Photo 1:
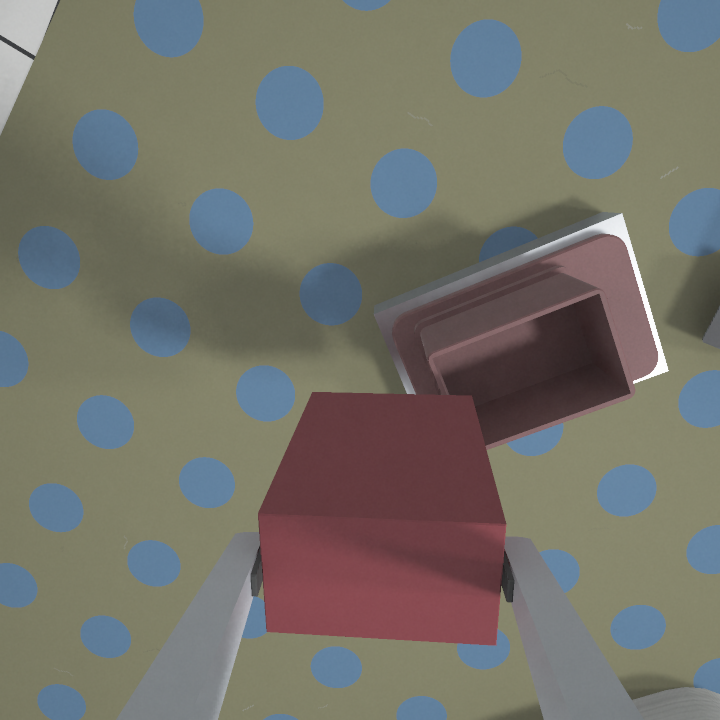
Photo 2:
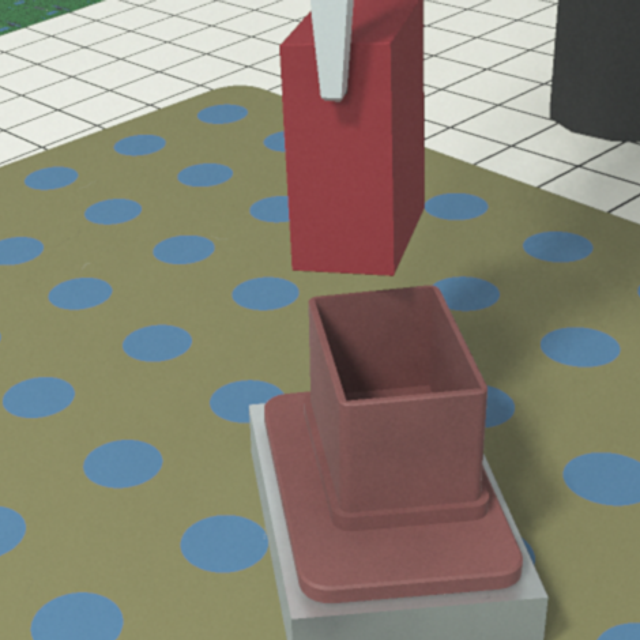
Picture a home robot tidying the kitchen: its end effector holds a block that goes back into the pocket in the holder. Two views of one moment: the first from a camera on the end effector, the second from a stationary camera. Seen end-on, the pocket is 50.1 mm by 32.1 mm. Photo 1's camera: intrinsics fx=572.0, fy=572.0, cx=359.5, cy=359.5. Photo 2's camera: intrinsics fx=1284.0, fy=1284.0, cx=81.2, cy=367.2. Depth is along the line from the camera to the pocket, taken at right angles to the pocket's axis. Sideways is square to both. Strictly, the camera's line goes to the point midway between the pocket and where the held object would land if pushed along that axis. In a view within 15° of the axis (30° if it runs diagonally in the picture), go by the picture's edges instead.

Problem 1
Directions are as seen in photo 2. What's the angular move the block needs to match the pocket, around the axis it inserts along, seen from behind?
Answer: 23 degrees counterclockwise
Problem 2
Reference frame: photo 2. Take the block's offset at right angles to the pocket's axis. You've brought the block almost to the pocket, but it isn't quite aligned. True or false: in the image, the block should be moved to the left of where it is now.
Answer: False
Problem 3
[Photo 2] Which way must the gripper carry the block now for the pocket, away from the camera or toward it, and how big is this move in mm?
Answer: Toward the camera, 43.8 mm.
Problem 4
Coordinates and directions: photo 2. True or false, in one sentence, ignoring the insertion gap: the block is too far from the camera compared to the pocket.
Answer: True, it is too far from the camera.
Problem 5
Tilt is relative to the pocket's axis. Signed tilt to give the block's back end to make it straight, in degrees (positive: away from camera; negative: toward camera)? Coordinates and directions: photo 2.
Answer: -3°
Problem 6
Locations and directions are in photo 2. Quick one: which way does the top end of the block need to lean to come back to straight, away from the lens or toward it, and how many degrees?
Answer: Toward the lens, 3°
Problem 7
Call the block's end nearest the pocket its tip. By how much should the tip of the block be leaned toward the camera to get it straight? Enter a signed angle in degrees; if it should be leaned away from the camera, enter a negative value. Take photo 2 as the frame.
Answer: -3°
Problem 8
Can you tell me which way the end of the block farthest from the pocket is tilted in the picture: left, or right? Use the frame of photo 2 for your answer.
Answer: Left
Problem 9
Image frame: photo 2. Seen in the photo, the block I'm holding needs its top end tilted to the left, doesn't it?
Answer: No
